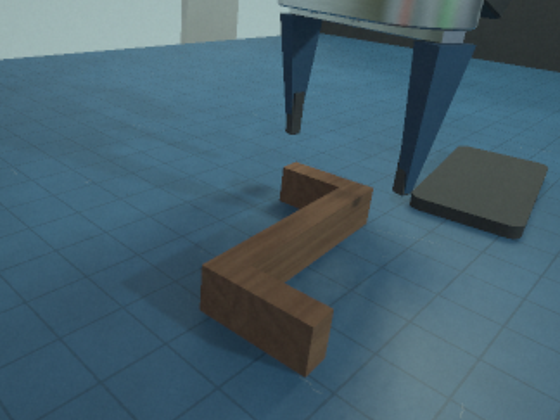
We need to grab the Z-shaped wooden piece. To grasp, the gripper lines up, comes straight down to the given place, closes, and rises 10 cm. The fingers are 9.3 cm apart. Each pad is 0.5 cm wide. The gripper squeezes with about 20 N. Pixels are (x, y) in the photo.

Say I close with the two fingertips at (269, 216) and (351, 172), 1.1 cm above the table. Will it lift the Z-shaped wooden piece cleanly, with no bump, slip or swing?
Yes.
